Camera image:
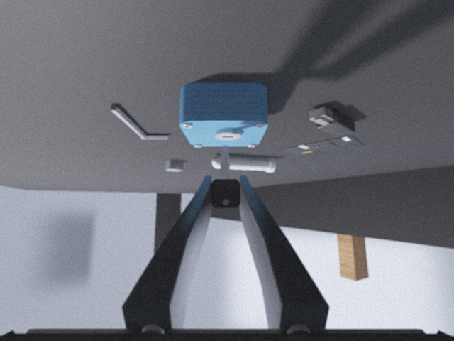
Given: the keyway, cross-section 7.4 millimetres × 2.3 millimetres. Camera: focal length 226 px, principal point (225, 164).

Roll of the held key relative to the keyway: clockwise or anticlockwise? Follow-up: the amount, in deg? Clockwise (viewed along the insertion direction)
Can't tell exactly from this view: probably between 25° clockwise and 18° anticlockwise. I'd look again from closer, or from another side.

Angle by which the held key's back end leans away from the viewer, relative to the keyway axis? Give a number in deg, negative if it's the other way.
0

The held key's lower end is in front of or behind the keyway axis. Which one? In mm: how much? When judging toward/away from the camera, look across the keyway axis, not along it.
Hard to tell from this view: probably between 12 mm in front and 2 mm in front. I'd look again from closer, or from another side.

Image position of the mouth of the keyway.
(227, 136)

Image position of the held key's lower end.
(225, 145)

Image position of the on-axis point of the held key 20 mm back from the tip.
(225, 176)

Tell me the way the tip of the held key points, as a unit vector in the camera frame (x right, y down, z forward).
[0.00, -0.98, 0.17]

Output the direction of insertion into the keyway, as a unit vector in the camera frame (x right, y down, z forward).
[0.00, -0.99, 0.17]

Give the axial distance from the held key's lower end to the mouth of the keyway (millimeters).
7

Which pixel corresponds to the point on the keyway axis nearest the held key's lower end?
(227, 147)

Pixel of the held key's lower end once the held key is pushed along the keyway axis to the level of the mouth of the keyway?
(225, 135)
